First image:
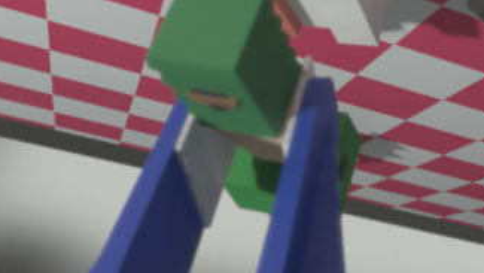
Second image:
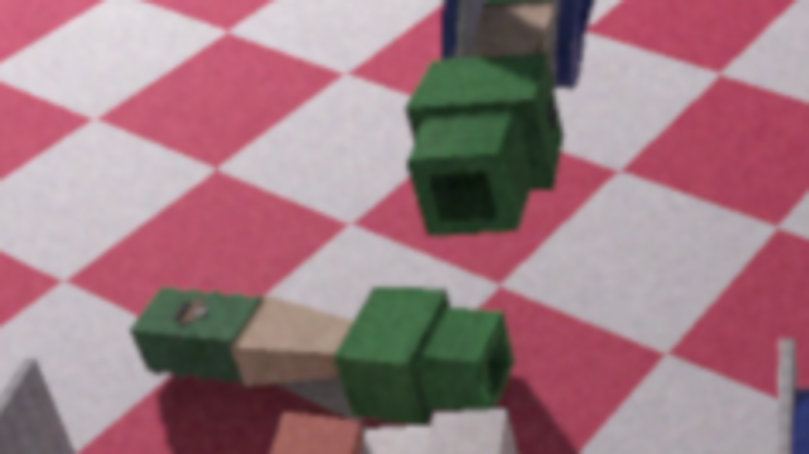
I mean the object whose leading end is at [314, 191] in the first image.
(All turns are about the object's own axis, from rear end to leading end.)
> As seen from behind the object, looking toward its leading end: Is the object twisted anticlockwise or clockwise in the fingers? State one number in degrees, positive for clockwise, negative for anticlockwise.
+11
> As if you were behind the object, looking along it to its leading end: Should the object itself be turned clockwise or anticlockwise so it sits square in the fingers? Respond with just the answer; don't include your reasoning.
anticlockwise
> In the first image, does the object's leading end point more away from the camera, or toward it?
away
